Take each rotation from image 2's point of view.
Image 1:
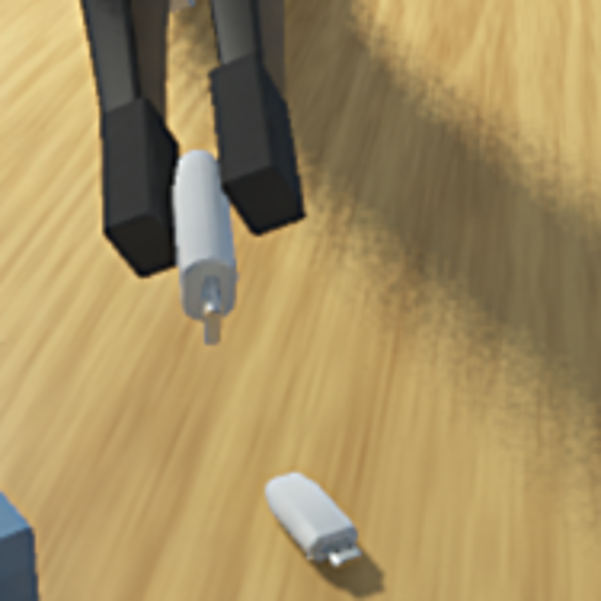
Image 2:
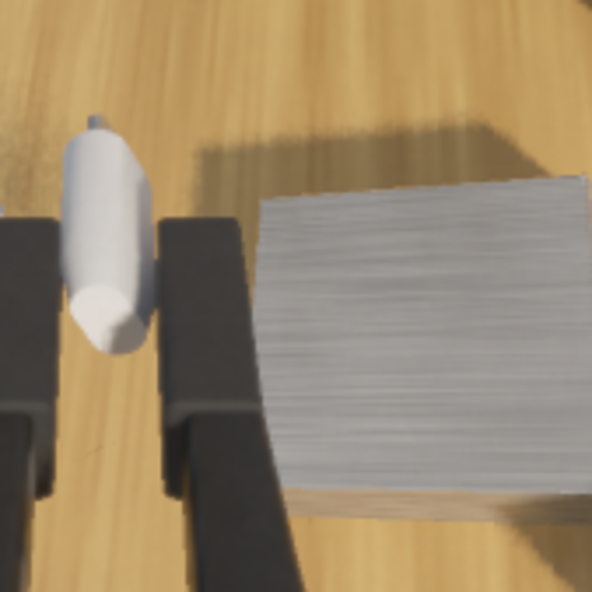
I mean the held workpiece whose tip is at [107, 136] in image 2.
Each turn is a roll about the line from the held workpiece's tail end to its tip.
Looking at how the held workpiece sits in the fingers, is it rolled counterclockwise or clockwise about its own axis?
Counterclockwise
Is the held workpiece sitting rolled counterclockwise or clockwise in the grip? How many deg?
Counterclockwise, 28 degrees
